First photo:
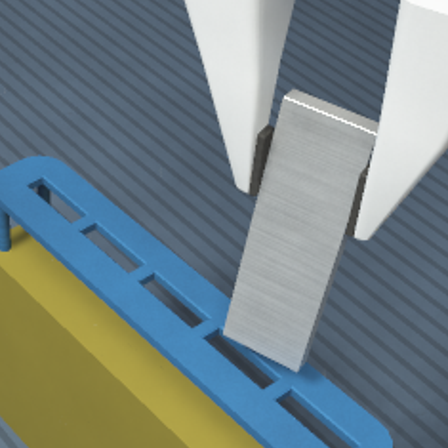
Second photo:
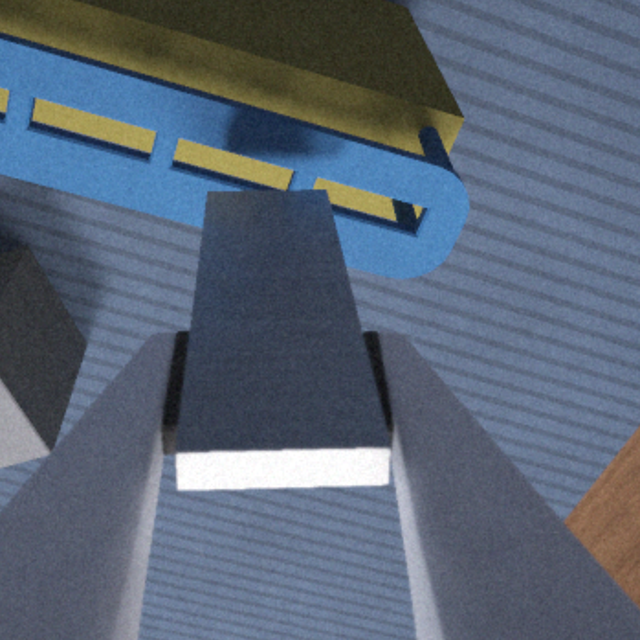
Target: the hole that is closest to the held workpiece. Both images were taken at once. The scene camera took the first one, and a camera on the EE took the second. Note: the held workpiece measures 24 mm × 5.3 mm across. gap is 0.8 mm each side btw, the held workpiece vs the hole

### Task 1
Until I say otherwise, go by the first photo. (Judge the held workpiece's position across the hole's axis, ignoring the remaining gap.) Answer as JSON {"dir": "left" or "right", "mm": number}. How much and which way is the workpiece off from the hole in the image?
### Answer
{"dir": "right", "mm": 6.0}
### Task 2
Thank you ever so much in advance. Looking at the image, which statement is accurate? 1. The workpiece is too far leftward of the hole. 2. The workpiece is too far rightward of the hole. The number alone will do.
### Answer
2
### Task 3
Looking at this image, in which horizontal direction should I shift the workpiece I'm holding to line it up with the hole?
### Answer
To the left.
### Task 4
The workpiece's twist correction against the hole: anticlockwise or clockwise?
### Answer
The twist correction is clockwise.
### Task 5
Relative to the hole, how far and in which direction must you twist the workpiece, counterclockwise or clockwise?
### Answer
Twist it 17° clockwise.
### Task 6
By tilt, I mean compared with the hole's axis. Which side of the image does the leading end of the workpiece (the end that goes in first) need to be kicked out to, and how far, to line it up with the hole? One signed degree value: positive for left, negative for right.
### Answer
-4°
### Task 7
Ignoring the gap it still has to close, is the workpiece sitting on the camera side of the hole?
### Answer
Yes
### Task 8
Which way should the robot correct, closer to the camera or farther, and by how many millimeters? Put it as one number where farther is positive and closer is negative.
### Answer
+4.6 mm
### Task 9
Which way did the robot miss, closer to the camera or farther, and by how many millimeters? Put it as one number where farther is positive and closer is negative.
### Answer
-4.6 mm
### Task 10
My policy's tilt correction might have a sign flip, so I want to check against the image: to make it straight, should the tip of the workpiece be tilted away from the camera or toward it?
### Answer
The tip should be tilted away from the camera.
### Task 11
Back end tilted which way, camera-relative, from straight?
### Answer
Away from the camera.
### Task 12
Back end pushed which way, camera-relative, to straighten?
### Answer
Toward the camera.
